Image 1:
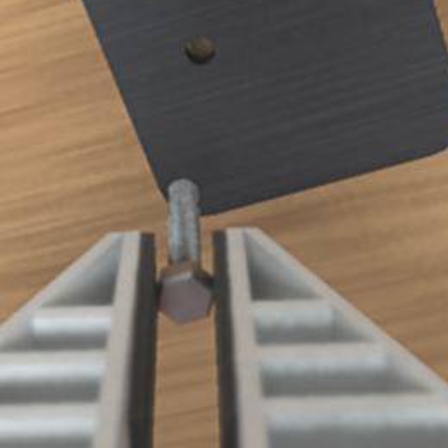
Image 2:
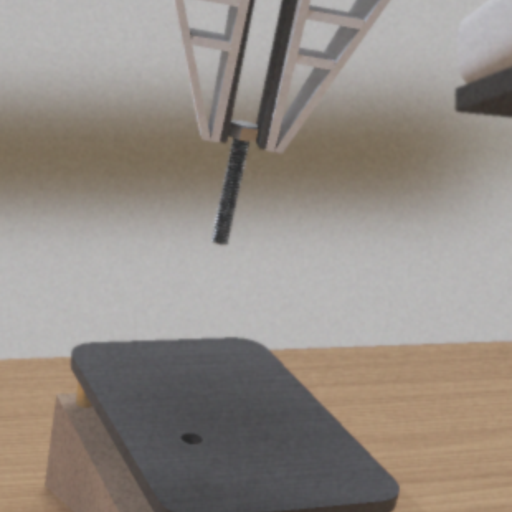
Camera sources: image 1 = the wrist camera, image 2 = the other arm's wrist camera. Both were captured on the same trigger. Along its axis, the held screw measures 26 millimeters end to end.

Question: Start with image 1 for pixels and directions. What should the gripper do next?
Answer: Tilt the held screw's rear end 3.7 deg to the left and 3.1 deg further from the camera, pivoting on its tip. Then guide it straight in.
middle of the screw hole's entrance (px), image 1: (200, 51)
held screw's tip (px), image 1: (183, 192)
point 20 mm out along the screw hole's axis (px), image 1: (194, 101)
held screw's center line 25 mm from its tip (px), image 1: (185, 297)
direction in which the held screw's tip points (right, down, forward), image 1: [-0.01, -0.33, 0.94]
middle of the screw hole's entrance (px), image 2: (191, 438)
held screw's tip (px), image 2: (219, 242)
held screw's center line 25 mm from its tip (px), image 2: (244, 126)
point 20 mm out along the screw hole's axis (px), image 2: (202, 361)
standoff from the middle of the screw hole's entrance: 48.1 mm
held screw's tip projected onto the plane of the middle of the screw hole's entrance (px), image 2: (191, 438)
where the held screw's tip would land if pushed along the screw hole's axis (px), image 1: (200, 51)
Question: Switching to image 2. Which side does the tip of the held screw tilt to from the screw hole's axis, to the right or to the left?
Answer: left
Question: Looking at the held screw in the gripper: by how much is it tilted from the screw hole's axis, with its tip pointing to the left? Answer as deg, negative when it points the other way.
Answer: 3.8
